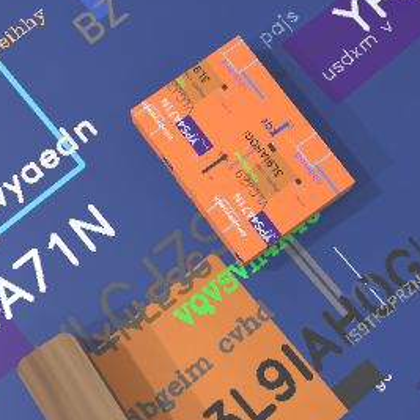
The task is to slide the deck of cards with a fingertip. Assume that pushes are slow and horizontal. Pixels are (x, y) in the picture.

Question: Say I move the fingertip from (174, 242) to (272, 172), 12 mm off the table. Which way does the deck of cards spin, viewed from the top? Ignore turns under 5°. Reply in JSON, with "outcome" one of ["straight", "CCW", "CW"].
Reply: {"outcome": "CCW"}

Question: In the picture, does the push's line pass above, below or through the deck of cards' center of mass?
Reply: Below it

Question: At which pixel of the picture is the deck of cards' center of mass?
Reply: (240, 150)

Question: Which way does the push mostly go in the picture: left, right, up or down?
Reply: right
